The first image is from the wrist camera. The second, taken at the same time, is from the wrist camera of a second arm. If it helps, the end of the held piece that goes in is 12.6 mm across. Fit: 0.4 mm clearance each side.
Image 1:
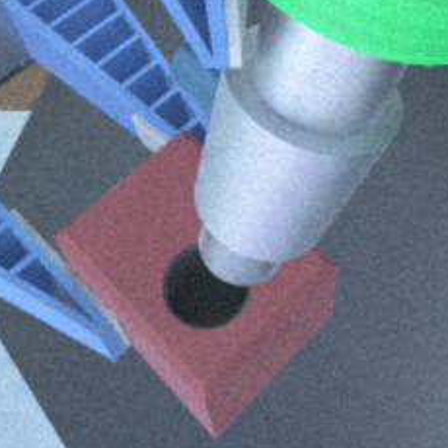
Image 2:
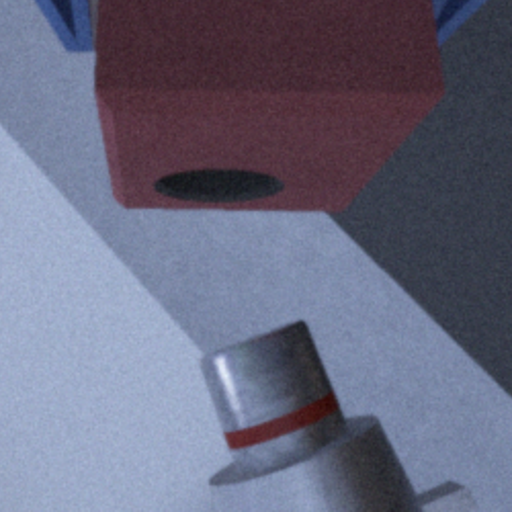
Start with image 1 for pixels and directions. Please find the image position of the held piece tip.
[239, 249]
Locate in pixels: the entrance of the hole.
[207, 284]
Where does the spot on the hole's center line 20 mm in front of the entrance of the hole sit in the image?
[196, 232]
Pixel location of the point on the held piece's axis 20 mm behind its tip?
[278, 162]
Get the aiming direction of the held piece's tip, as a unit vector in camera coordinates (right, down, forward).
[-0.29, 0.75, 0.60]
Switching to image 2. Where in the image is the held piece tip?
[251, 338]
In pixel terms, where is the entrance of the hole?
[218, 187]
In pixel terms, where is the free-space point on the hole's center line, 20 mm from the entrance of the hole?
[222, 379]
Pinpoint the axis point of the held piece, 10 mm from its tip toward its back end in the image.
[287, 434]
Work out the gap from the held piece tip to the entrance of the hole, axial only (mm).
15.6
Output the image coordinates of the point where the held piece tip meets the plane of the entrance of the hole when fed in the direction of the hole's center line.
[246, 197]
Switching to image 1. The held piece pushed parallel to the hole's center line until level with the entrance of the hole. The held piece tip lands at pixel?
[243, 288]
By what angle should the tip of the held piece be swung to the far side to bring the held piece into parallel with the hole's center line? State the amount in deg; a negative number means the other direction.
8.6
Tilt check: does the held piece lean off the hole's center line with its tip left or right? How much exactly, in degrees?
19.5 deg left
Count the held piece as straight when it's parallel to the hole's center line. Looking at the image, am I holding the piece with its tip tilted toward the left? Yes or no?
Yes
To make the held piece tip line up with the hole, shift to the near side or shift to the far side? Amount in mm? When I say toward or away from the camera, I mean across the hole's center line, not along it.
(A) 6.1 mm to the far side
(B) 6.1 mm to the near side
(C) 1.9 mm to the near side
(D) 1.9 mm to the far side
D
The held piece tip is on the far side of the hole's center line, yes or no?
No
